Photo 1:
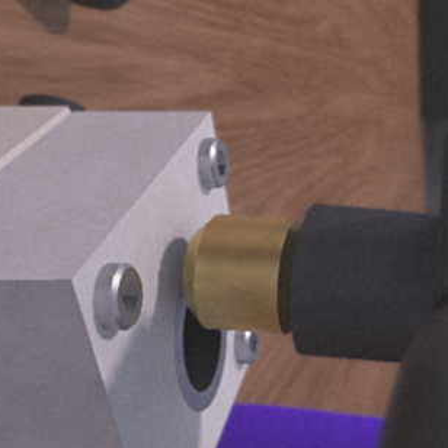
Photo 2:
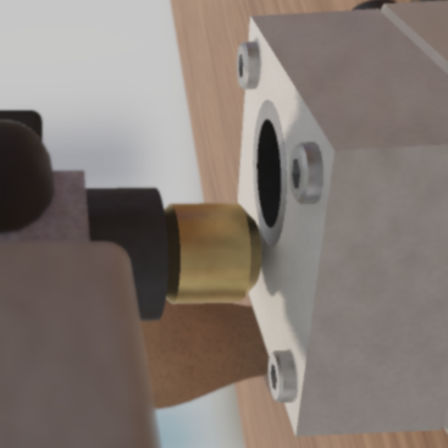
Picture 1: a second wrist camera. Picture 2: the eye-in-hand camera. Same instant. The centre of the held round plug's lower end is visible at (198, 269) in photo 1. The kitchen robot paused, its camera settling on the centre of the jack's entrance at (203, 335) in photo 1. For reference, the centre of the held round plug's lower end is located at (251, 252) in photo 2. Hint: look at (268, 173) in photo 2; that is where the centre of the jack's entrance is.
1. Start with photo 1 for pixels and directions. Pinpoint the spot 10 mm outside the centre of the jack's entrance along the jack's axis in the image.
(278, 334)

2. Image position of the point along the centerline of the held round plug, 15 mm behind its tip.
(317, 279)

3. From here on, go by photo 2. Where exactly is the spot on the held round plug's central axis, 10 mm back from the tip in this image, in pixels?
(183, 253)

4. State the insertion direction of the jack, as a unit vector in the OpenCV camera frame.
[1.00, -0.05, -0.03]

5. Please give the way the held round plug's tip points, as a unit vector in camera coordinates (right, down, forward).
[1.00, -0.02, 0.06]

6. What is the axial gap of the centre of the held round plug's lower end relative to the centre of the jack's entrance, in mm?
2

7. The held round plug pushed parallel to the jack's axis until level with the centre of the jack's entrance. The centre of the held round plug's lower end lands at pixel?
(265, 251)

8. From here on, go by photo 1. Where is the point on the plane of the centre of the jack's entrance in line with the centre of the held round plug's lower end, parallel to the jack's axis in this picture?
(181, 269)

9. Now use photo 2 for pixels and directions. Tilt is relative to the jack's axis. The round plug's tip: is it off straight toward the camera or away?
Away, by 5°.

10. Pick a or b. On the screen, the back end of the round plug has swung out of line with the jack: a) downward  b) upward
b

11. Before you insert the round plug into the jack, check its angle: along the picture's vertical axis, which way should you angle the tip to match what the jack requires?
Up

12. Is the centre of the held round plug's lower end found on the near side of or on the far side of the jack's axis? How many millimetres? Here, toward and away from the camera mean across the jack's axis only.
4 mm to the far side

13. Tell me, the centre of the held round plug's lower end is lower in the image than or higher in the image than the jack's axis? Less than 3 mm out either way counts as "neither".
Lower

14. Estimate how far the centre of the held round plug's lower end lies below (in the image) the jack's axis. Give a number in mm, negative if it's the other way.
+11
